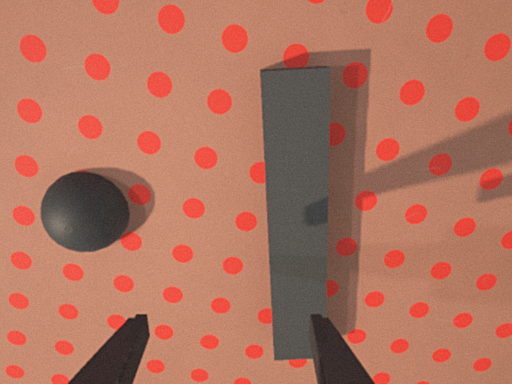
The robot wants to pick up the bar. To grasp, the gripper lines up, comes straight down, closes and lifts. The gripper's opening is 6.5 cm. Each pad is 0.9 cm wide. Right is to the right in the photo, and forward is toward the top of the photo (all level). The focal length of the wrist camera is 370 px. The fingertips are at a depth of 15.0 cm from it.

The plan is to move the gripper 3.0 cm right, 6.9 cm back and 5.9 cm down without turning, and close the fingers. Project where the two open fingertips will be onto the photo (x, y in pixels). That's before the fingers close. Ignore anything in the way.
(234, 346) and (338, 346)

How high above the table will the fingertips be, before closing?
1.0 cm

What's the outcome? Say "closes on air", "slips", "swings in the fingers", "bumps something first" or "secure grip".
secure grip
